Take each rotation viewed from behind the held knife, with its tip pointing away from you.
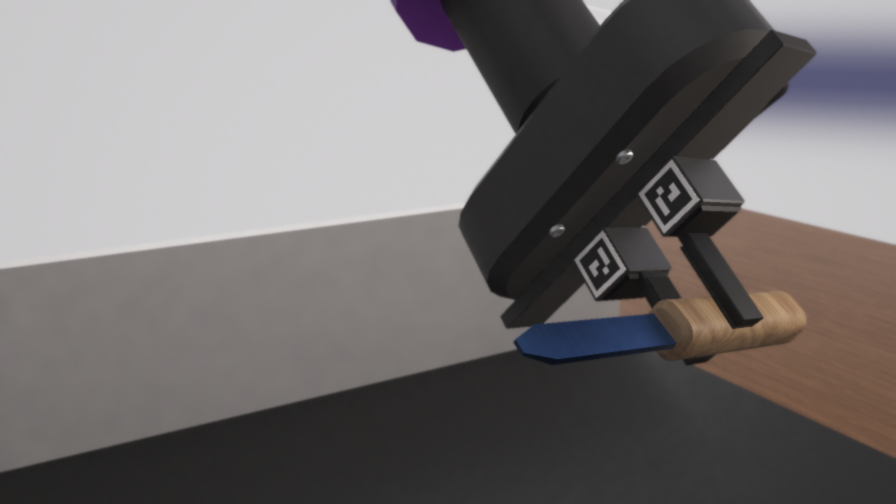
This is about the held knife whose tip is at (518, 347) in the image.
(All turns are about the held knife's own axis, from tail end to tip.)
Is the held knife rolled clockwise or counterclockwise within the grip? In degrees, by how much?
8° clockwise
